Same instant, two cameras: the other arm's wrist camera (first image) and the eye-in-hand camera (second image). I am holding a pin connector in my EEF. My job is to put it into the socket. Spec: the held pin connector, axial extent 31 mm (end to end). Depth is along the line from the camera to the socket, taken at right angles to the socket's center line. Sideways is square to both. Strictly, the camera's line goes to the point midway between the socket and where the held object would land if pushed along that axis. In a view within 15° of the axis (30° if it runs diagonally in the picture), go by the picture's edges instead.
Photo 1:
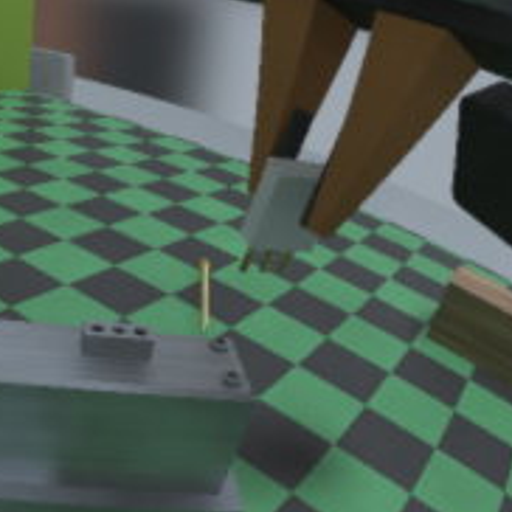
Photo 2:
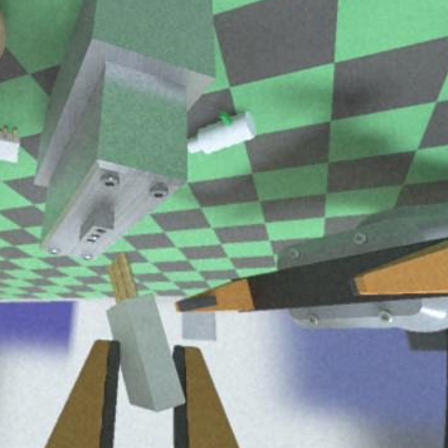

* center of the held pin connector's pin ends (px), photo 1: [262, 270]
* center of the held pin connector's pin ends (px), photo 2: [115, 259]
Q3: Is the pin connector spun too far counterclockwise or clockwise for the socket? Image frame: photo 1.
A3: Counterclockwise
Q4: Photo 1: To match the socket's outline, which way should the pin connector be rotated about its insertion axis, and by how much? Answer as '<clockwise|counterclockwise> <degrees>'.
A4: clockwise 6
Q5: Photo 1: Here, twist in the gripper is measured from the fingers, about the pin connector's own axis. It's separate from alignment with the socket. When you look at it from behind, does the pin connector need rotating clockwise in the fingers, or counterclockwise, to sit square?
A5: counterclockwise
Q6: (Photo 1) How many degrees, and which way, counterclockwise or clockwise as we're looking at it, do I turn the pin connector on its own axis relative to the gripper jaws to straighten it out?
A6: 20 degrees counterclockwise
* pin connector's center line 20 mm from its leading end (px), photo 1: [291, 207]
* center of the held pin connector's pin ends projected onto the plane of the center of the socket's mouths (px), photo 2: [120, 192]
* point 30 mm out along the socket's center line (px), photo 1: [139, 210]
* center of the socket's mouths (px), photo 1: [119, 329]
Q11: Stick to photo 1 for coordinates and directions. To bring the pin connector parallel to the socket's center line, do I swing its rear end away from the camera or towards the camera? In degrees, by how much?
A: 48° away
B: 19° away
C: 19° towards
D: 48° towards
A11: B
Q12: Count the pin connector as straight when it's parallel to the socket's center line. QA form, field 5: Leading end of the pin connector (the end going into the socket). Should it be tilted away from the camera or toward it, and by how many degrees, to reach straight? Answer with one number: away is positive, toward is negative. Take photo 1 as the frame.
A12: -19°
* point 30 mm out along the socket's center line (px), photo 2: [86, 334]
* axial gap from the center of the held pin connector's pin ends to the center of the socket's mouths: 17 mm
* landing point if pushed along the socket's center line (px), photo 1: [244, 331]
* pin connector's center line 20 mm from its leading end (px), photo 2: [141, 350]
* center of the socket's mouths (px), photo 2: [95, 236]
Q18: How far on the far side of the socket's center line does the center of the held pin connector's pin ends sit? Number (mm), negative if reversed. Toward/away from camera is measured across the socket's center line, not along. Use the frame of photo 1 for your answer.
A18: 14
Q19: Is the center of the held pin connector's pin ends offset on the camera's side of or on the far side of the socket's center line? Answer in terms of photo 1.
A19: far side
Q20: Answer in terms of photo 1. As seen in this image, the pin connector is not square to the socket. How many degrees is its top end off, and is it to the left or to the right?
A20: 6 degrees, to the right
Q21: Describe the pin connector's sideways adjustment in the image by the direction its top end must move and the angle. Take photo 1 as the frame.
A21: Left, 6°
